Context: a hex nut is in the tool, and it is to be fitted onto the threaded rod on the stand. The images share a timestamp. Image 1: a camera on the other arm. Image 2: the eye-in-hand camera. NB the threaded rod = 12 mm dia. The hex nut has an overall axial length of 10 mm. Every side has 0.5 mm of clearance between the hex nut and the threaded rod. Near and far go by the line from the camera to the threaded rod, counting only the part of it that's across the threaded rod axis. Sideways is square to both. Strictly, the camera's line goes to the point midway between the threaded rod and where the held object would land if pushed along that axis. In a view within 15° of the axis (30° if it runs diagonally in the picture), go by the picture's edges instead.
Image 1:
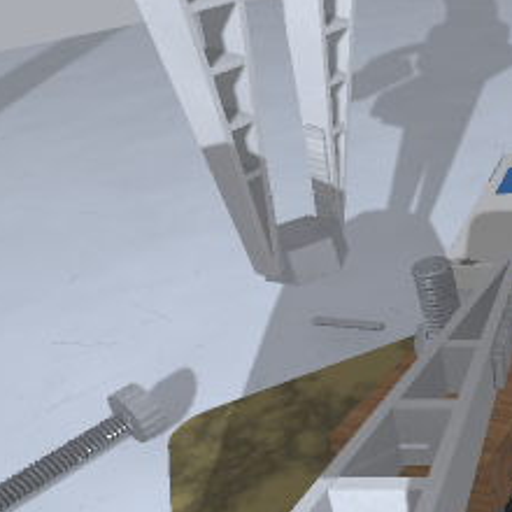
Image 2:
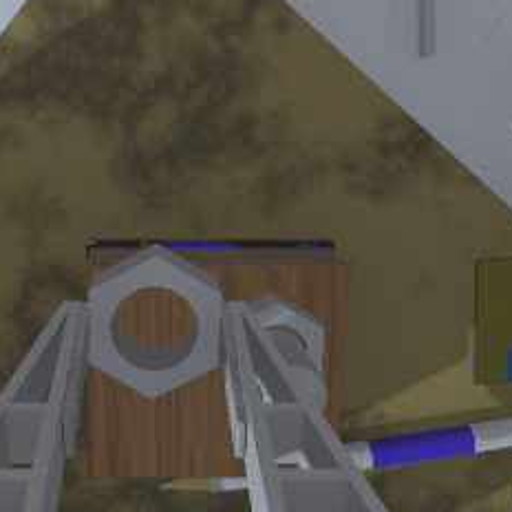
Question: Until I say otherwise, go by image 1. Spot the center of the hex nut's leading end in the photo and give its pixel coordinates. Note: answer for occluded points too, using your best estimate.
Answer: x=308, y=266
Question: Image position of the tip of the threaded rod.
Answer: x=431, y=264
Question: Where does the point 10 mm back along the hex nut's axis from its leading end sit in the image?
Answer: x=298, y=233
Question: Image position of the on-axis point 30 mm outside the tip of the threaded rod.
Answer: x=409, y=172
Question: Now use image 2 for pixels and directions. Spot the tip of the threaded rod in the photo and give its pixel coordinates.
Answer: x=295, y=397
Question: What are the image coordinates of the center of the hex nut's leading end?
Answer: x=154, y=310
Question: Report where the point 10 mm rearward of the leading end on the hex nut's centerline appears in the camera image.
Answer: x=154, y=328
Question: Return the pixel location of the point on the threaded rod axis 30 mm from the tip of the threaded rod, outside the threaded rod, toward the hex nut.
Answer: x=331, y=475
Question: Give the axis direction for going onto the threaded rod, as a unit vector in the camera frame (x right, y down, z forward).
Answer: [-0.01, -0.24, 0.97]
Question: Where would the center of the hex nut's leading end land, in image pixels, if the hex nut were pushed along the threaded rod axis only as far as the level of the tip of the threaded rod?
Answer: x=154, y=291
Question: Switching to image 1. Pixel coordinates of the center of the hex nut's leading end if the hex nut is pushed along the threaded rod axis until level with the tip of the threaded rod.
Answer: x=321, y=303
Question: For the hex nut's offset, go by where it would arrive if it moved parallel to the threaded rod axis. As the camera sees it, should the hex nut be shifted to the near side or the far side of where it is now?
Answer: the far side
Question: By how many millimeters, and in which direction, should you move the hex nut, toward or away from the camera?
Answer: 5 mm away from the camera
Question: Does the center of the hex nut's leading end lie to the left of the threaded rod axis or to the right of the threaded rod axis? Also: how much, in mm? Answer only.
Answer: Left, 32 mm
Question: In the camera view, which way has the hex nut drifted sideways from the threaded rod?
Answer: To the left
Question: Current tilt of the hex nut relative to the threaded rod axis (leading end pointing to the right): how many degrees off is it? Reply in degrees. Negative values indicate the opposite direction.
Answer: 0.2
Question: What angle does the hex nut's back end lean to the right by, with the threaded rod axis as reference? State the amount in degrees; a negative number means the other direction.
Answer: -0.2
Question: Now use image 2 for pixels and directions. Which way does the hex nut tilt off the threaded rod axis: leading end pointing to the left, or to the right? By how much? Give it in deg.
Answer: Right, 0.3 degrees
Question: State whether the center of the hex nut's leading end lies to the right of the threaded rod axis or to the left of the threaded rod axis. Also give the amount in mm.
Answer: Left, 19 mm
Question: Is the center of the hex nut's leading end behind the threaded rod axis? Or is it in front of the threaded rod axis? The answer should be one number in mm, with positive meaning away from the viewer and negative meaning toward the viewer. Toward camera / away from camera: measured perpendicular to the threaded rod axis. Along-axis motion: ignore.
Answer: -26
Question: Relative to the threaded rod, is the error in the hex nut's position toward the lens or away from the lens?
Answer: Toward the lens
